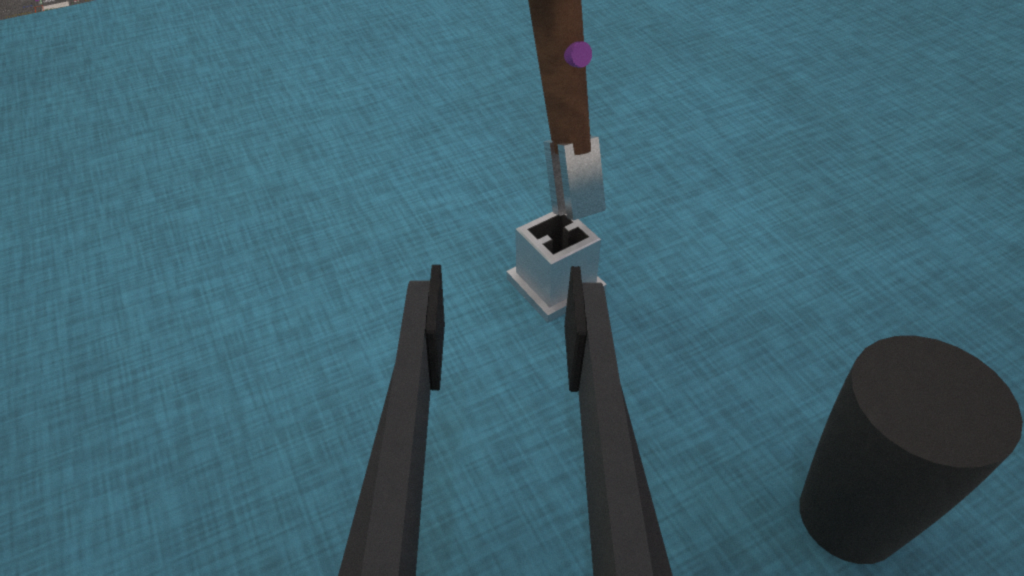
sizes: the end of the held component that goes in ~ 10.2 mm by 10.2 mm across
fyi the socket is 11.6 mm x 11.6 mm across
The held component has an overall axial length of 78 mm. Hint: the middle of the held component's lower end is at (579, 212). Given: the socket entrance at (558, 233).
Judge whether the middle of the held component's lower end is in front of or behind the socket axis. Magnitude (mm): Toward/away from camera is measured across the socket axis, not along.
1.4 mm behind

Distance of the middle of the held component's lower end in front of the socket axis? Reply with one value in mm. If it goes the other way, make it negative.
-1.4

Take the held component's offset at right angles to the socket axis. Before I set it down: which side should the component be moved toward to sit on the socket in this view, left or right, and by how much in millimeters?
Left, 5.3 millimeters

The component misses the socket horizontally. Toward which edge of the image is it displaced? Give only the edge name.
right

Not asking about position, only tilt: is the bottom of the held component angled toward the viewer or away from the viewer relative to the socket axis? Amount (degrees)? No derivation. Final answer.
24° toward
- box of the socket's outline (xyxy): [529, 214, 586, 252]
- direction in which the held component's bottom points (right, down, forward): [0.15, 0.92, 0.37]
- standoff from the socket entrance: 6.6 mm
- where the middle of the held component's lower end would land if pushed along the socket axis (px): (577, 230)
